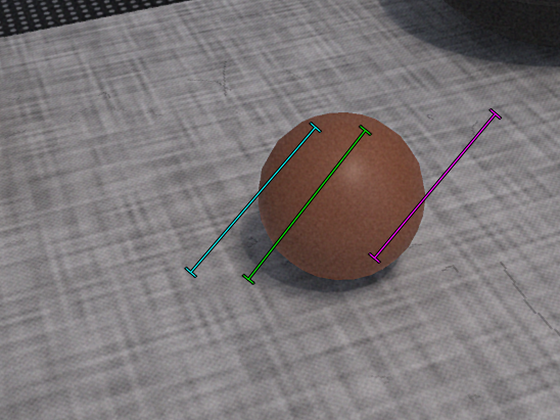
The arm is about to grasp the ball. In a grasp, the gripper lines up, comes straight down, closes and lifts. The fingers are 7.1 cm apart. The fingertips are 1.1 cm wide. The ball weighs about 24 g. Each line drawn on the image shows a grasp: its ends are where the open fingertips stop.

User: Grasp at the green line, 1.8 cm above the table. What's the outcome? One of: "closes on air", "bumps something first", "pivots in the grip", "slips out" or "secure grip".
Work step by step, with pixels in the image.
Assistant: Open fingertips: [248, 279] and [365, 130]
Way in: clear.
The fingers overlap it by 2.5 cm from their tips.
Width at the pads: 4.1 cm
Once gripped, the pads press on it about 10° from head-on.
Weight: about 24 g
Center of mass: [341, 195], 0.9 cm horizontally from the middle of where it's gripped
The pads can hold that.
Answer: secure grip
